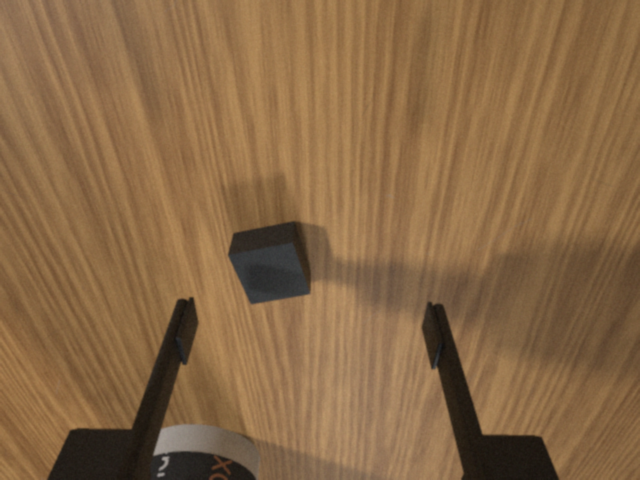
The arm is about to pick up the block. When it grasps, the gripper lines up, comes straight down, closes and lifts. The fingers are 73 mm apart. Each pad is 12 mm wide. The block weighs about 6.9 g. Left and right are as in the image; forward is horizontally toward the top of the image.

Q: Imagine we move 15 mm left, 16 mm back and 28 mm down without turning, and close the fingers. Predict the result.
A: It's held firmly, and lifts cleanly.

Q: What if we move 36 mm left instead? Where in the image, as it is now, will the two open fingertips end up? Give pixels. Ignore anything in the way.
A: (84, 309) and (312, 314)
